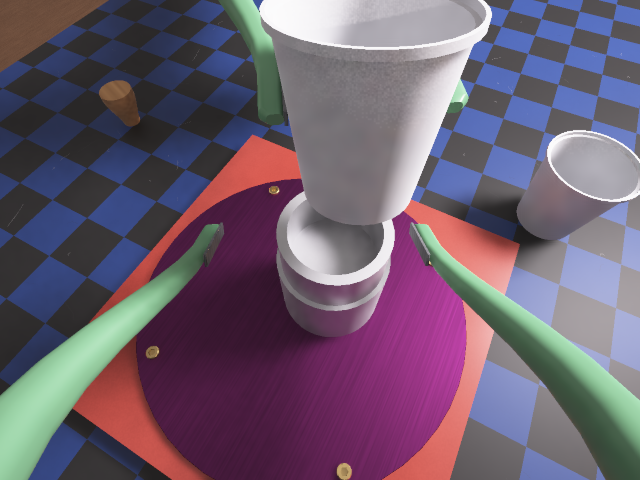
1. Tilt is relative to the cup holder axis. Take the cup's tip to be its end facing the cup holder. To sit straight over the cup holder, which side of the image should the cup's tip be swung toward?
Left

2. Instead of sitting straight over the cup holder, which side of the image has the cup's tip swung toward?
Right

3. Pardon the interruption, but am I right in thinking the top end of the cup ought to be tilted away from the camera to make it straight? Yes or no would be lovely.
No

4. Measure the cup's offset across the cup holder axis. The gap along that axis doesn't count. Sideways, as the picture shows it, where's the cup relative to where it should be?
Too far right

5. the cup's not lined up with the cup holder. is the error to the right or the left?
to the right
